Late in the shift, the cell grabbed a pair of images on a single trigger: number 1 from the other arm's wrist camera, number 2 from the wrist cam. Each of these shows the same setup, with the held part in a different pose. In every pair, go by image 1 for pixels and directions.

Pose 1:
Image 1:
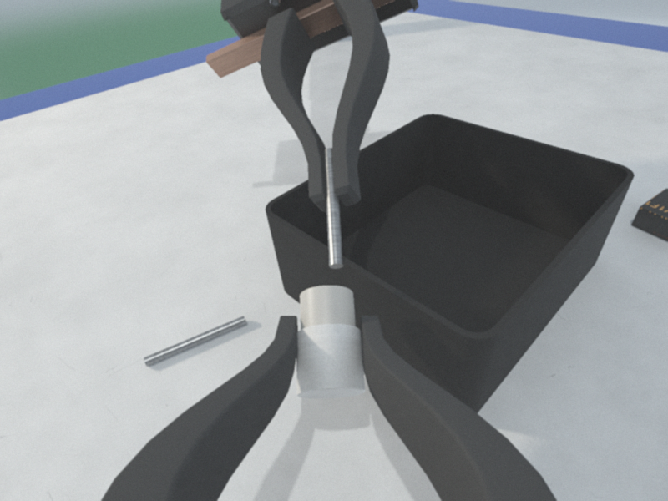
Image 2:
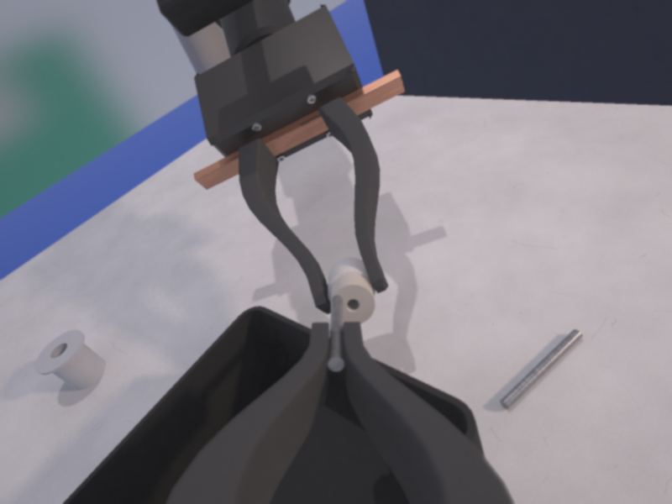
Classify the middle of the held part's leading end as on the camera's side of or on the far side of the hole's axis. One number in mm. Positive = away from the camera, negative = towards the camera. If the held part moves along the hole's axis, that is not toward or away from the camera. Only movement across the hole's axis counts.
-8.1
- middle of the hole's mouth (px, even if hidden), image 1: (326, 295)
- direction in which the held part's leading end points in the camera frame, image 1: [0.05, 0.91, -0.42]

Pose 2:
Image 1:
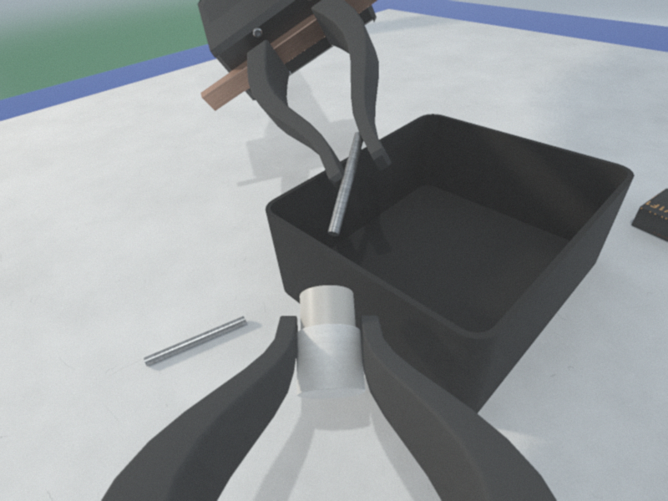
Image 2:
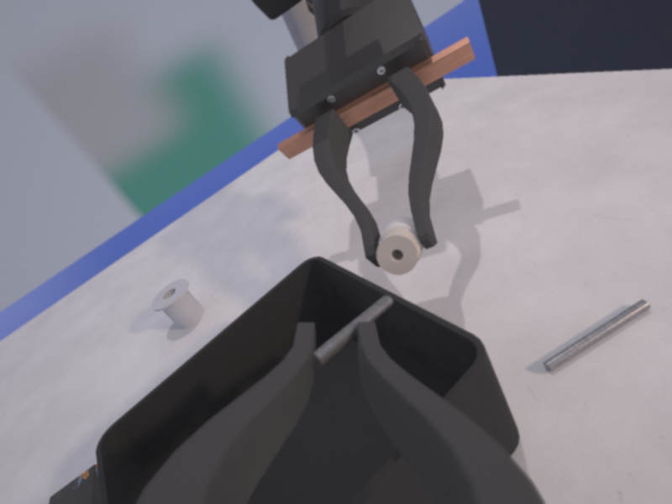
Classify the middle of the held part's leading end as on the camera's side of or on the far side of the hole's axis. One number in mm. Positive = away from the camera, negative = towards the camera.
9.1
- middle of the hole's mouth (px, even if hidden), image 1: (326, 295)
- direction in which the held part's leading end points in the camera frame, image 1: [-0.24, 0.91, -0.34]

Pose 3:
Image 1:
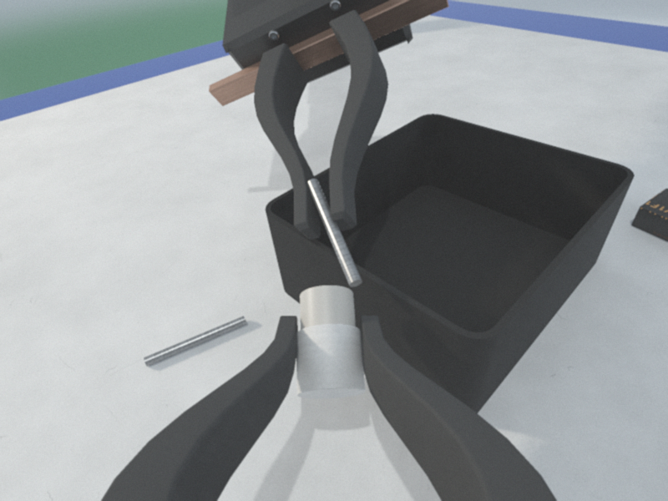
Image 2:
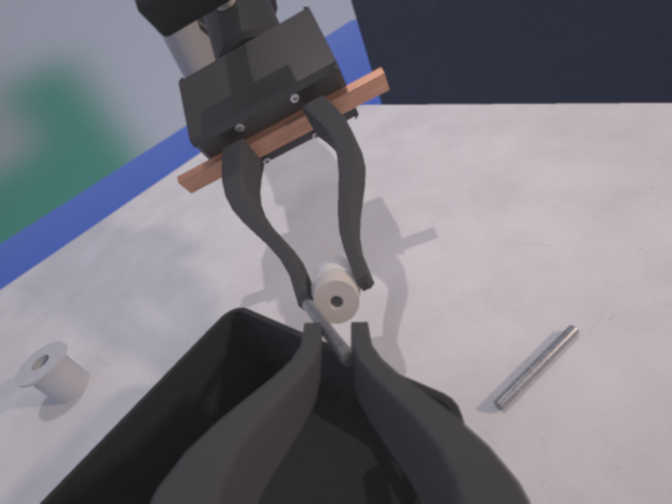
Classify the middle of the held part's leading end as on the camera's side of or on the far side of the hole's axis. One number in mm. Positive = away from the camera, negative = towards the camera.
-4.5
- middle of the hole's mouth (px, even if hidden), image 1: (326, 295)
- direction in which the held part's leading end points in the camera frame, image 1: [0.33, 0.79, -0.51]

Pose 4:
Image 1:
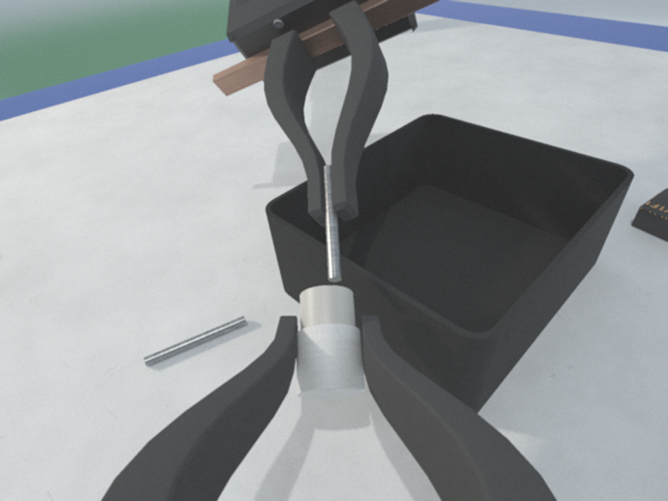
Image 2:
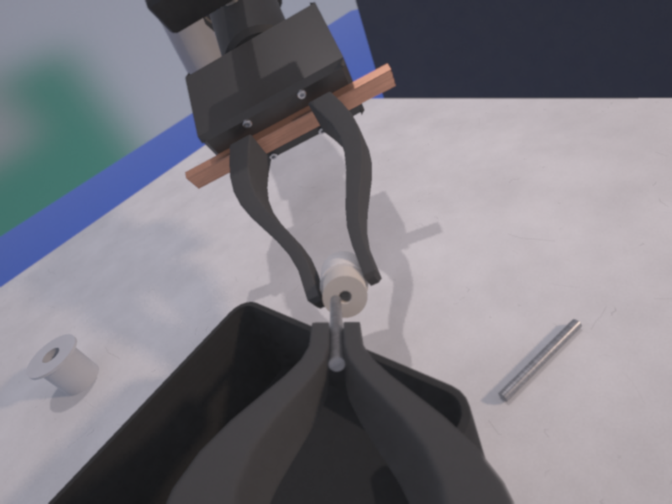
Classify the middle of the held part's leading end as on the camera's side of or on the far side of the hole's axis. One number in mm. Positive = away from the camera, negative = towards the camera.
-2.2
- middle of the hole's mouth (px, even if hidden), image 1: (326, 295)
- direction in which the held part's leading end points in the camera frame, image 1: [0.05, 0.89, -0.45]
